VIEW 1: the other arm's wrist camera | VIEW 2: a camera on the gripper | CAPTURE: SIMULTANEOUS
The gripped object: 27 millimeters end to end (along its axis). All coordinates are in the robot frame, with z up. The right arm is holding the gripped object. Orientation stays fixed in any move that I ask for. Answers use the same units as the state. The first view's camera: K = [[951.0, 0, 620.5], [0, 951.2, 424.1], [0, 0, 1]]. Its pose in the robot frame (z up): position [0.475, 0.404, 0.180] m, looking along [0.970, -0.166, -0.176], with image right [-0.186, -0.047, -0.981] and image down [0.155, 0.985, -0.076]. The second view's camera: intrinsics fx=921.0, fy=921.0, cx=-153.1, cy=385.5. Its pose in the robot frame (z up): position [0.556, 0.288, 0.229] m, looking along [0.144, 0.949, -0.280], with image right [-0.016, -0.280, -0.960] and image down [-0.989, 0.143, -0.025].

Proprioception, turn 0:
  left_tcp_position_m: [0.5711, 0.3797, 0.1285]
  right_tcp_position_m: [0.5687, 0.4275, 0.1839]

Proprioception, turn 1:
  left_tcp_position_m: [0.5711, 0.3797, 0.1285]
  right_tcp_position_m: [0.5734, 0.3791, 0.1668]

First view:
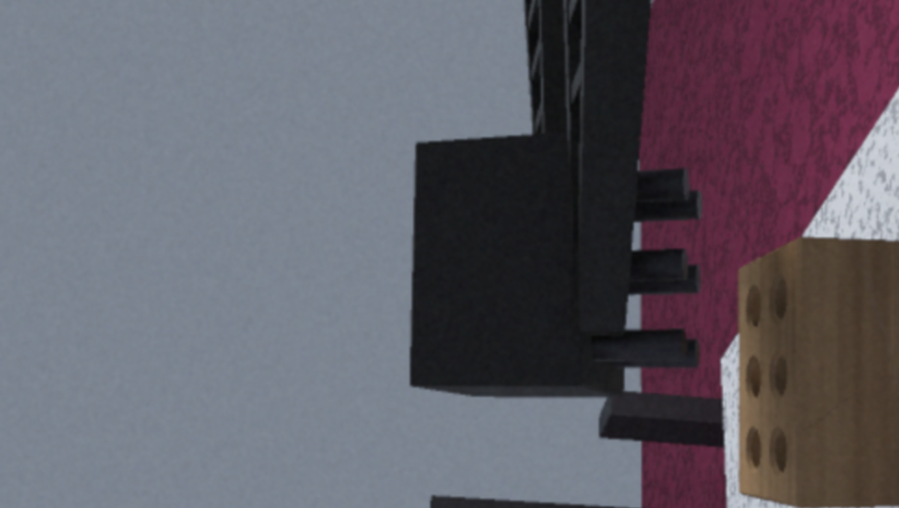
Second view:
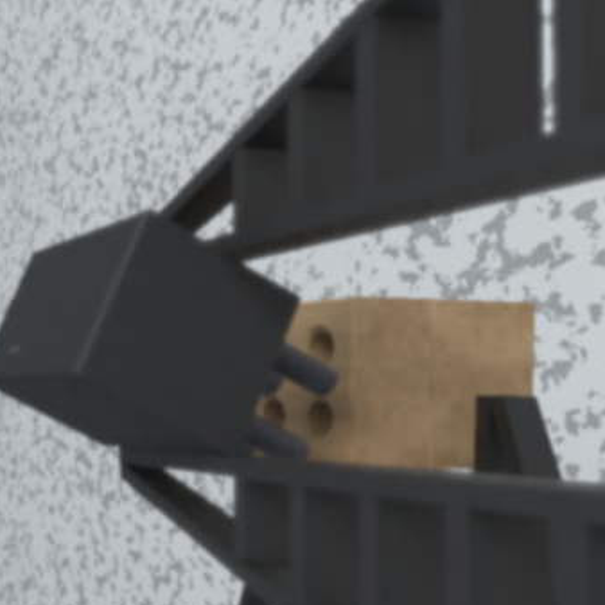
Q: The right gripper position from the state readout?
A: [0.5734, 0.3791, 0.1668]
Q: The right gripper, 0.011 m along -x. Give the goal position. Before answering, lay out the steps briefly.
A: Now at [0.5734, 0.3791, 0.1668]
Move by [-0.0110, 0.0000, 0.0000]
x: 0.5734 - 0.0110 = 0.5624
y: 0.3791 + 0.0000 = 0.3791
z: 0.1668 + 0.0000 = 0.1668
Final answer: [0.5624, 0.3791, 0.1668]
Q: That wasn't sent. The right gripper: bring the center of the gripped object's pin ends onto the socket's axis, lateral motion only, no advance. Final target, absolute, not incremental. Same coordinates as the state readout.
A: [0.5789, 0.3889, 0.1660]
